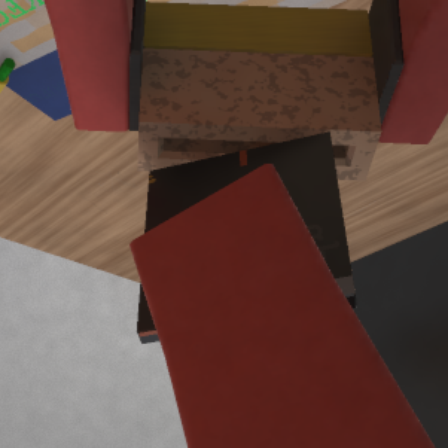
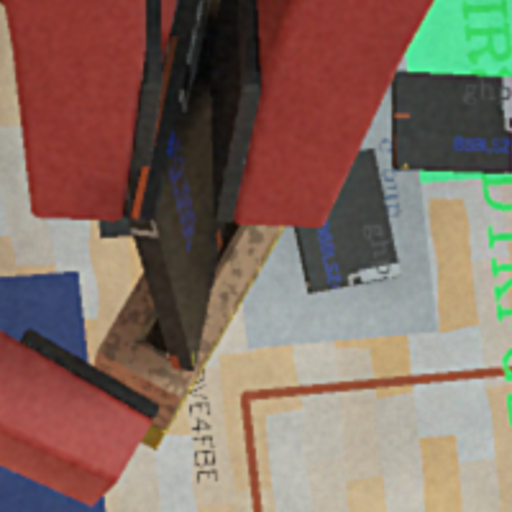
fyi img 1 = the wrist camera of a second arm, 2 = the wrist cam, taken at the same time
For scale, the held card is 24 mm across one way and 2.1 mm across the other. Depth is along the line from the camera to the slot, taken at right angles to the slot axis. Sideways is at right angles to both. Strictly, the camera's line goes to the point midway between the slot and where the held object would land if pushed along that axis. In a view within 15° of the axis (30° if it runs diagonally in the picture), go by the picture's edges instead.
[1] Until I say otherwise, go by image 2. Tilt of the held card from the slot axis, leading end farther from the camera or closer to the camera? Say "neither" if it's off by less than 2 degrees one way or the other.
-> neither
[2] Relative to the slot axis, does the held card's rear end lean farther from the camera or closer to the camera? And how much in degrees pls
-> Farther, 1 degree
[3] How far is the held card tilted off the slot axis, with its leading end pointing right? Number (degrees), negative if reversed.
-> 14
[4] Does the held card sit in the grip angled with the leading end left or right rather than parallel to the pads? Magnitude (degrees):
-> Right, 13 degrees
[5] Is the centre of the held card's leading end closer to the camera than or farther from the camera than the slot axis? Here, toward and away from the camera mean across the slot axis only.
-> Closer
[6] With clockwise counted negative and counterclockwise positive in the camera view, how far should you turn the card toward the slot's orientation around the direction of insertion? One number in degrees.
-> -18°
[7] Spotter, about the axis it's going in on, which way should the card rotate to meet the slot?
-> Clockwise
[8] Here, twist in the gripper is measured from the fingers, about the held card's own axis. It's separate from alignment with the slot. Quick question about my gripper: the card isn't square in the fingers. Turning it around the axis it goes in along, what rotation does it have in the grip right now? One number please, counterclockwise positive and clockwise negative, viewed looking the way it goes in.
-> -11°
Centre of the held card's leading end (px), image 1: x=239, y=157
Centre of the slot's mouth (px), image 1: x=255, y=152
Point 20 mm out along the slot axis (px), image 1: x=258, y=273
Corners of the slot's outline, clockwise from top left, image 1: x=163, y=141, x=349, y=149, x=345, y=162, x=162, y=154
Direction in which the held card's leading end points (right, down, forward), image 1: [0.07, -0.71, 0.70]
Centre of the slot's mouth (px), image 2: x=217, y=238
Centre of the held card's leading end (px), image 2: x=208, y=254
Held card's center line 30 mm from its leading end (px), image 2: x=175, y=92
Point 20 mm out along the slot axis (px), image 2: x=249, y=157
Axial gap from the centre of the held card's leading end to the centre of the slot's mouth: 1 mm
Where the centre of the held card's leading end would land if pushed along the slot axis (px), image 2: x=207, y=257
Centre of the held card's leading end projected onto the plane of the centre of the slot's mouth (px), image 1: x=239, y=151
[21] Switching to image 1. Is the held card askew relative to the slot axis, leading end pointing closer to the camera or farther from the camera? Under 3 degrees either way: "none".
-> Farther
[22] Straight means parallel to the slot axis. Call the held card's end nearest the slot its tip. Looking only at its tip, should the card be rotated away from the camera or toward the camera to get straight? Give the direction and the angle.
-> Toward the camera, 14°
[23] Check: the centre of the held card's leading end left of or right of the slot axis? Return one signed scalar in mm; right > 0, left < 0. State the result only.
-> -2
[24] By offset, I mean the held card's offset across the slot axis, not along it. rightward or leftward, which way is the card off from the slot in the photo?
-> leftward
